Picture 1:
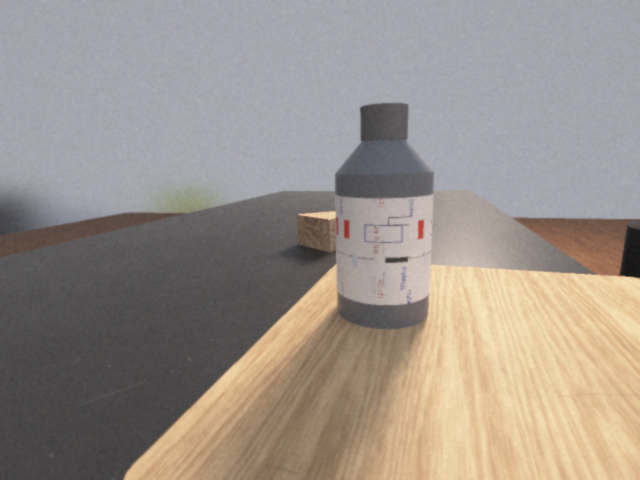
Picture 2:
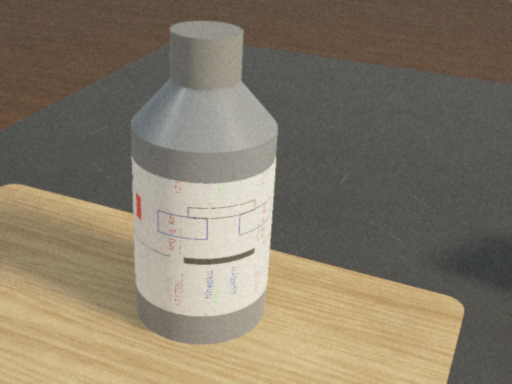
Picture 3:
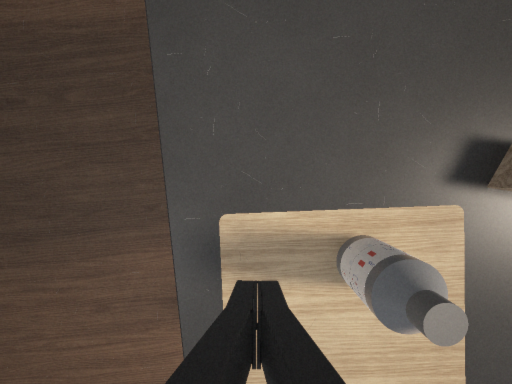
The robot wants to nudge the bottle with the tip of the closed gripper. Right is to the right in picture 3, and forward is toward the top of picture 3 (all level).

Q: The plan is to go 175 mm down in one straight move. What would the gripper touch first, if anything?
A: The table
